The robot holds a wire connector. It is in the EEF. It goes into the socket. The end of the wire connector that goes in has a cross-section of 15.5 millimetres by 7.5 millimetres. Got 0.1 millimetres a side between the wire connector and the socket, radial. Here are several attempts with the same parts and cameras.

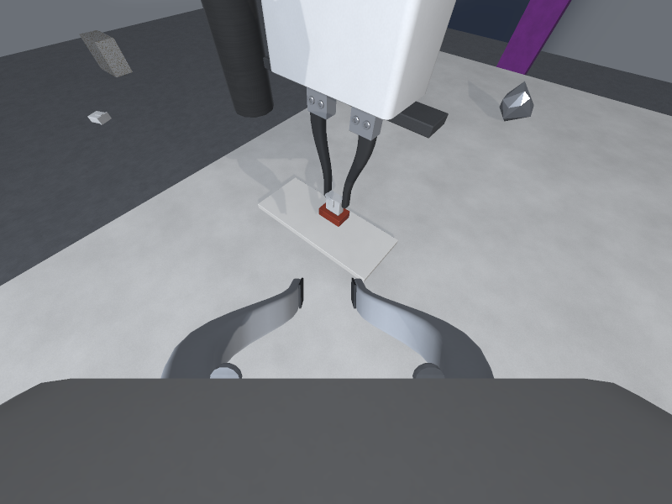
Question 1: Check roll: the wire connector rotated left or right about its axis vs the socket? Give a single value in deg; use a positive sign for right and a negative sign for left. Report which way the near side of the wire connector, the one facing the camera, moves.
0
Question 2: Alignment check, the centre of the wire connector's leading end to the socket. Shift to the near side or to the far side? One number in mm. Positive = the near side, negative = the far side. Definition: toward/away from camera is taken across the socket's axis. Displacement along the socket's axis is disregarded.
0.0
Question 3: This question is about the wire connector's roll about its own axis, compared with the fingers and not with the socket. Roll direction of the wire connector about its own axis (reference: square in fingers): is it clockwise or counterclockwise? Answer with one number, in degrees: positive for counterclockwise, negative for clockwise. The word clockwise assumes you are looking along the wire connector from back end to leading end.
0
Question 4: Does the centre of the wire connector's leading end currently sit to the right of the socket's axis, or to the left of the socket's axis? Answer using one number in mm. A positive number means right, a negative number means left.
0.0
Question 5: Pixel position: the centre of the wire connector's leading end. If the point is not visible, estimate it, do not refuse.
(334, 209)
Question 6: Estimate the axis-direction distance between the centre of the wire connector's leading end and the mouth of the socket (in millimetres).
0.2

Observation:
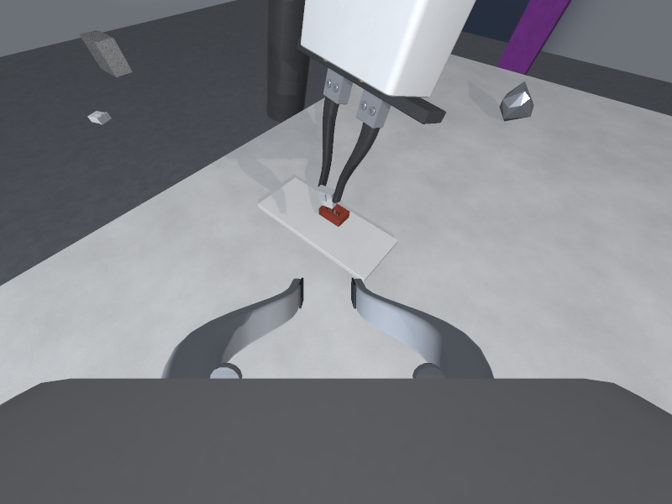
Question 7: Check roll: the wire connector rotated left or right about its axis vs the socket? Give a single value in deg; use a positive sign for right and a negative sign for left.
5
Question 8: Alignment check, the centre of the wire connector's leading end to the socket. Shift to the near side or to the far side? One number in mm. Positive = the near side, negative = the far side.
4.6
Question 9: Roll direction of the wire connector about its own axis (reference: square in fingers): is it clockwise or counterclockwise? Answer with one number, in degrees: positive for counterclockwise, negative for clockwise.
19
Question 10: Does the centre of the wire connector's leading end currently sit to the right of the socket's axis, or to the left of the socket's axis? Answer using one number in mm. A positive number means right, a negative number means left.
-6.4
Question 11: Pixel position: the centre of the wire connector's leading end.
(327, 204)
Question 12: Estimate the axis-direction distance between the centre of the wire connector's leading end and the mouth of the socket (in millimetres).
2.3

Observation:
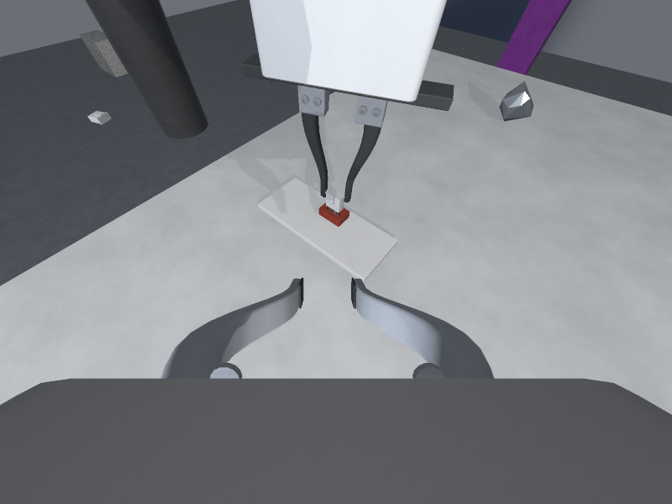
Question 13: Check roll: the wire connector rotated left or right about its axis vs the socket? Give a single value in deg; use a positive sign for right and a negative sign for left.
0
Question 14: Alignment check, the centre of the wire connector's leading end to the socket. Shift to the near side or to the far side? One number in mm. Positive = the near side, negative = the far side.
-0.1
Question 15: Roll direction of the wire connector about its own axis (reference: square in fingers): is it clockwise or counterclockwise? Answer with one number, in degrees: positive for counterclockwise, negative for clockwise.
-23
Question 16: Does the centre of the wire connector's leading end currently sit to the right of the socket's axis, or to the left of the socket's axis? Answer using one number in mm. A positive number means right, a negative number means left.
-0.1
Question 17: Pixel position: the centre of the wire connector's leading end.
(334, 206)
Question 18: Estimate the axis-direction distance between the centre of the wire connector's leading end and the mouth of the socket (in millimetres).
3.9
